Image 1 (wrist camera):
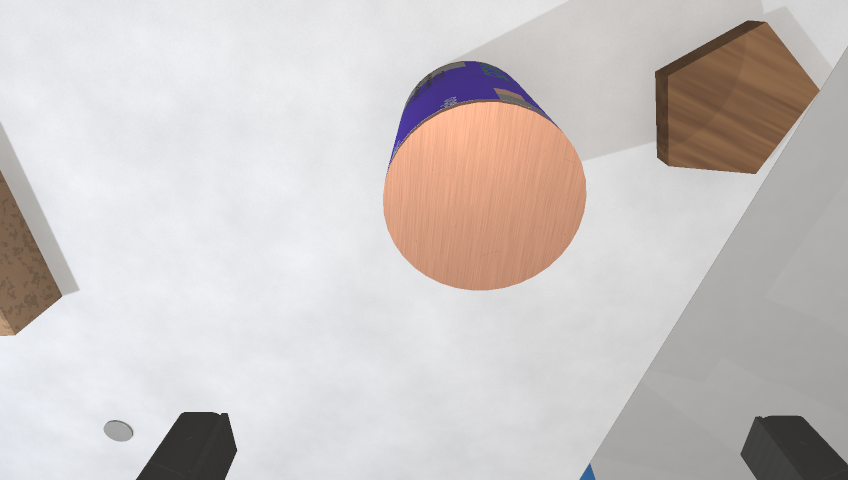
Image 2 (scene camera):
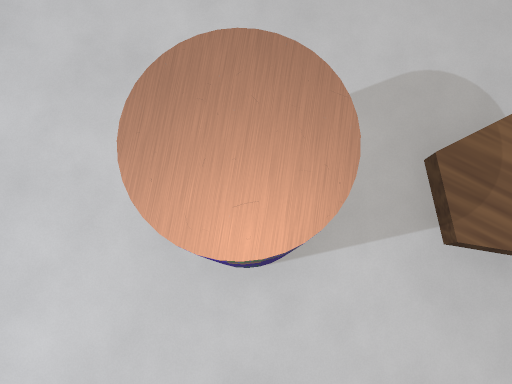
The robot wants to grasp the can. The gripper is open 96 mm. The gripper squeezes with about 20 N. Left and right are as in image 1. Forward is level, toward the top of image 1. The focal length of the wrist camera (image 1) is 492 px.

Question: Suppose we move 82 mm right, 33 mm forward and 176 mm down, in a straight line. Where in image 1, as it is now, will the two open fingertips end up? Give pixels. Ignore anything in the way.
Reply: (525, 90) and (729, 88)

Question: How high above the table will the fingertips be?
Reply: 34 mm

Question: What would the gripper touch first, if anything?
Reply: The can

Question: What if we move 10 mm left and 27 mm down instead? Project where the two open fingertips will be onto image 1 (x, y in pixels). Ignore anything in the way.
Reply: (233, 341) and (640, 342)

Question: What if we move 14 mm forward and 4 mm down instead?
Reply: (227, 359) and (757, 361)
